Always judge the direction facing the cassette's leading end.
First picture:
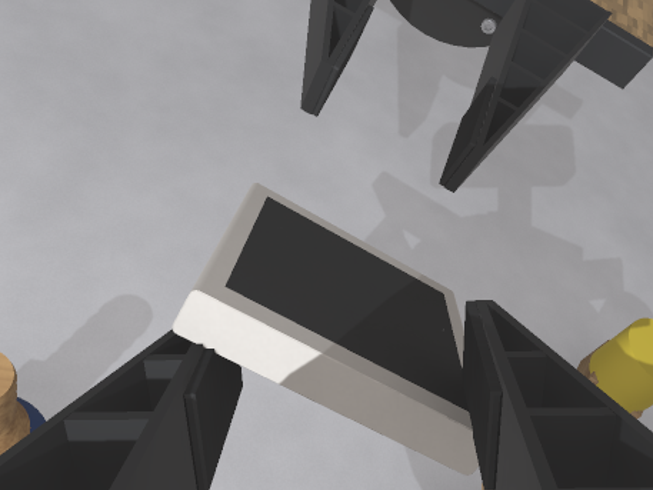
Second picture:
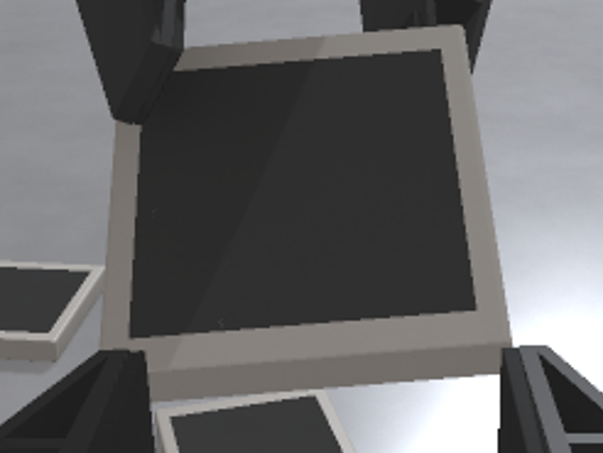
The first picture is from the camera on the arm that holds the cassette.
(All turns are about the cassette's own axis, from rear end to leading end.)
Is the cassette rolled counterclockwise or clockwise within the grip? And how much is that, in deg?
counterclockwise, 31°

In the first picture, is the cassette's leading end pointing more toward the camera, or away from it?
away
